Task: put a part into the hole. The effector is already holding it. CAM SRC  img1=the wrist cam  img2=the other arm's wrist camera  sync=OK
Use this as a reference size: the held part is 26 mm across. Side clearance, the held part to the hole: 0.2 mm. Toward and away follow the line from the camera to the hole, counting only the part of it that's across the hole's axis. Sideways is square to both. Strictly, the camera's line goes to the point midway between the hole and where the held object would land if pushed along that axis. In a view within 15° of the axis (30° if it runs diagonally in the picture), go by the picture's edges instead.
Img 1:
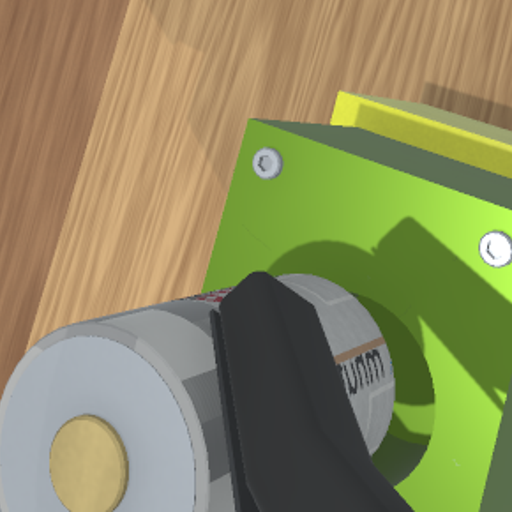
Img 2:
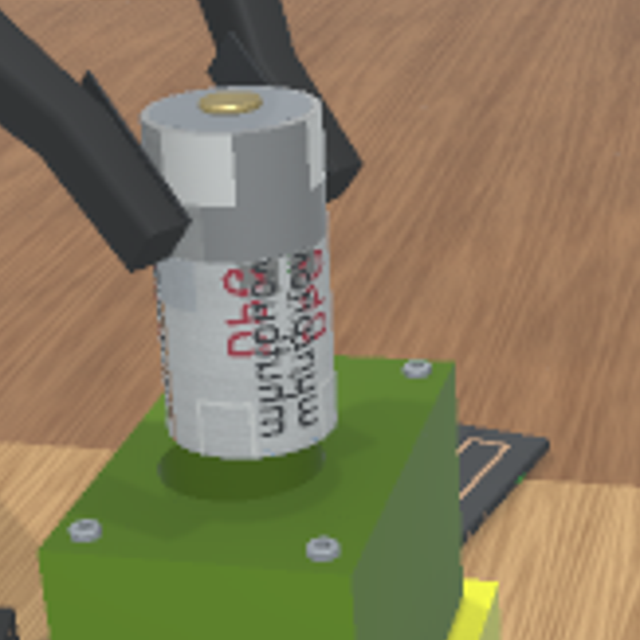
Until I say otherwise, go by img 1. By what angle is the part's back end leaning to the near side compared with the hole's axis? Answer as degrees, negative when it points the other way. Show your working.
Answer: If it were straight, the part would be seen about 26° from end-on
It's seen about 27° from end-on
Its back end leans 27 - 26 = 1° to the far side, so its tip points to the near side
Answer: -1
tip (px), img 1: [305, 373]
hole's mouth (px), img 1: [344, 390]
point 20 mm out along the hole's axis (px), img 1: [284, 418]
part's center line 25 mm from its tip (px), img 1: [216, 411]
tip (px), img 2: [252, 423]
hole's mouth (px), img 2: [241, 461]
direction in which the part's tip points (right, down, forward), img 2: [0.05, 0.91, 0.41]
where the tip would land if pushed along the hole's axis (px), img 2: [256, 469]
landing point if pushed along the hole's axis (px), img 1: [327, 364]
